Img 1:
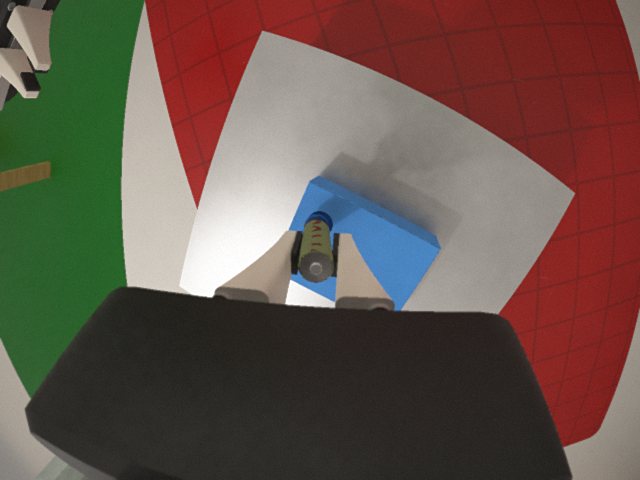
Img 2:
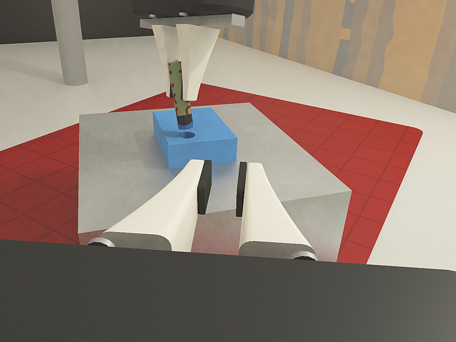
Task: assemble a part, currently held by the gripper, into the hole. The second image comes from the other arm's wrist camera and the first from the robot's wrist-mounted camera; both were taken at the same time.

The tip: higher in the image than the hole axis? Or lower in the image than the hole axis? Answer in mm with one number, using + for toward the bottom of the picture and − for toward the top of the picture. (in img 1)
-1

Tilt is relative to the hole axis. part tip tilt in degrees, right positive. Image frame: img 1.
-13

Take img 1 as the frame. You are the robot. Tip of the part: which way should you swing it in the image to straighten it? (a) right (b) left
a
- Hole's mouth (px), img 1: (319, 223)
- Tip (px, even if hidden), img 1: (316, 225)
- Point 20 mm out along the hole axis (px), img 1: (308, 238)
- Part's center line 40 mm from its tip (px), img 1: (316, 262)
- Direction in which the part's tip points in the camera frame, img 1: [-0.01, -0.32, 0.95]
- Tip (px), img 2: (186, 128)
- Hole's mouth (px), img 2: (186, 135)
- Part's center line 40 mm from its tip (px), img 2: (176, 68)
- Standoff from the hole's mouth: 5 mm
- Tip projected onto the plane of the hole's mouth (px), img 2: (186, 135)
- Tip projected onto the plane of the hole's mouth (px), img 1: (319, 222)

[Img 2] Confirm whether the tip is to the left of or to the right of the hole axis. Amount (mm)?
0 mm
